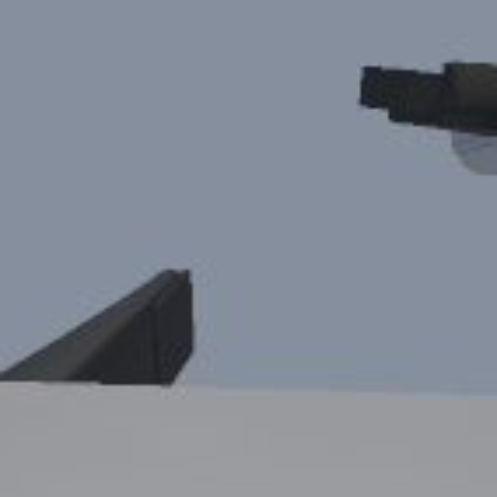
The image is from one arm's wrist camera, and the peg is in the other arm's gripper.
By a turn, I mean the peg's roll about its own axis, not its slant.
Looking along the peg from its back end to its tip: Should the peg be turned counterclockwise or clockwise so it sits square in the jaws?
clockwise
